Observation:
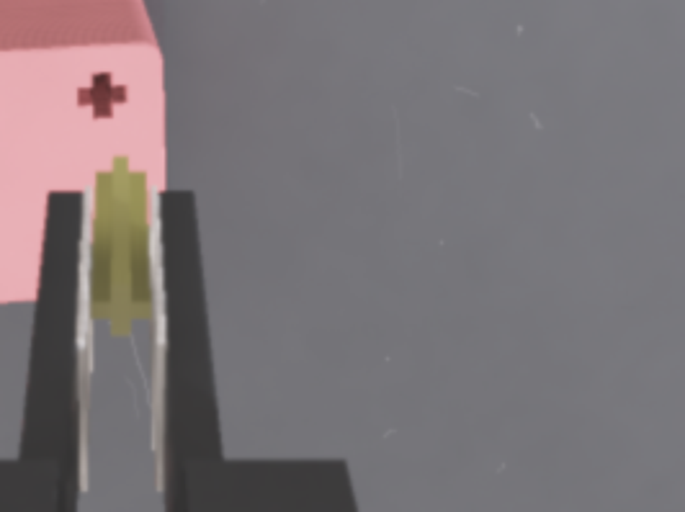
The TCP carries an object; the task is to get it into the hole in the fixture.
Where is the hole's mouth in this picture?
[102, 95]
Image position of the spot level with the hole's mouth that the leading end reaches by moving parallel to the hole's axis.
[102, 90]
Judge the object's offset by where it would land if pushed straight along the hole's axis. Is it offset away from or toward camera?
Toward
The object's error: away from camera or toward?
Toward the camera.
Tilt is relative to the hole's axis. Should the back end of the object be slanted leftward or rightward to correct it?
It should be slanted rightward.
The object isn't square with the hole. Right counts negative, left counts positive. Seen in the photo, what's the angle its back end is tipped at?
6°
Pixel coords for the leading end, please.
[120, 178]
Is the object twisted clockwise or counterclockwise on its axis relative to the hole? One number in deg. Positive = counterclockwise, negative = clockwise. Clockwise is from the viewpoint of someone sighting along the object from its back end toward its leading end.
-2
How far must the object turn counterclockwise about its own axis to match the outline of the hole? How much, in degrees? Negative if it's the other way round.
2
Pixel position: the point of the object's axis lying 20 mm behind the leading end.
[120, 248]
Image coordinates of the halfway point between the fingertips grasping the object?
[120, 251]
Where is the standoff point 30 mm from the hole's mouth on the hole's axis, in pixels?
[118, 171]
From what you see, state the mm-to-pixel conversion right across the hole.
5.6
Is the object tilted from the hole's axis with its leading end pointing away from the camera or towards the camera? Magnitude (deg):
1 degree towards
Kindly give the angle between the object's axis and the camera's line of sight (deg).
29
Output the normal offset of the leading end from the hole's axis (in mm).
1
